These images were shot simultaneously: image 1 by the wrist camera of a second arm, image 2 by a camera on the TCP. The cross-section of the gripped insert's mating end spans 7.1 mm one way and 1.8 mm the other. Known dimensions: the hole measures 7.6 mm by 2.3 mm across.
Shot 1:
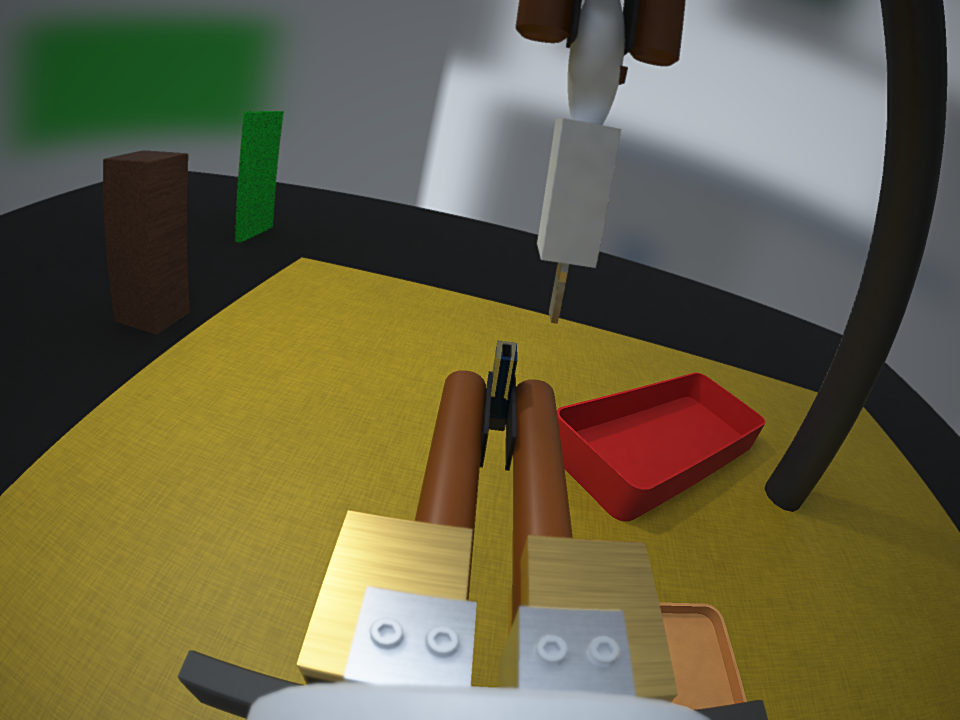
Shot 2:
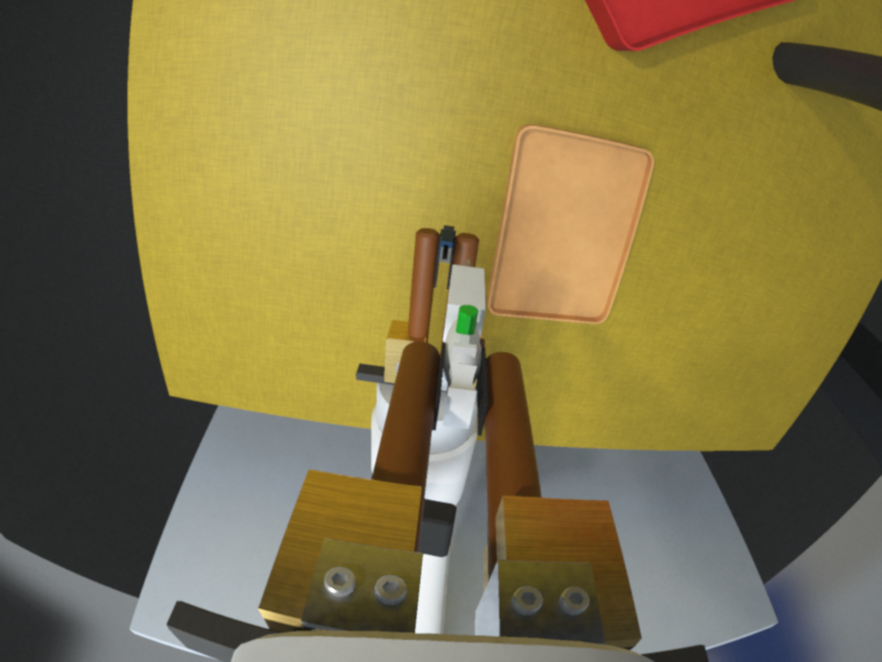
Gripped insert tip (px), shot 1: (553, 318)
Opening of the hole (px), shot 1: (507, 350)
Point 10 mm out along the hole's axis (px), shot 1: (512, 316)
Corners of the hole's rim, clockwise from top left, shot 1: (503, 343), (511, 344), (511, 357), (502, 356)
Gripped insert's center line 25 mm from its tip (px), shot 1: (569, 226)
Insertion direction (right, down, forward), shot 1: [-0.12, 0.87, 0.48]
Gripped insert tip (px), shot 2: (466, 266)
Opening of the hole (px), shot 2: (445, 252)
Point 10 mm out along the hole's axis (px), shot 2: (444, 260)
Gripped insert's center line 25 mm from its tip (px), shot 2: (465, 291)
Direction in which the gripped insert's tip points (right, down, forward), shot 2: [0.07, -0.55, 0.84]
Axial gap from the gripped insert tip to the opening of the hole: 12 mm
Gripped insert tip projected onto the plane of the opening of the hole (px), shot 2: (467, 256)
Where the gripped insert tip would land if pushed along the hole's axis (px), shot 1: (545, 356)
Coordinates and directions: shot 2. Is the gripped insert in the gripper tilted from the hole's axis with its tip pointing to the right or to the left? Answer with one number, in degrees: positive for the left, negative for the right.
0
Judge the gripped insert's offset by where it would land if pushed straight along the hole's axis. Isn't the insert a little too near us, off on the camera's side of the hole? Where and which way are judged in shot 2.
No
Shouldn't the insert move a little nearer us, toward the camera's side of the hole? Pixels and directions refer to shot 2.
Yes
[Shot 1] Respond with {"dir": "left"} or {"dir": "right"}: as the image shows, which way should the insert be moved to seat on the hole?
{"dir": "left"}
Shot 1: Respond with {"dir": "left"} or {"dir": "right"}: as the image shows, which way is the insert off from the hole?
{"dir": "right"}
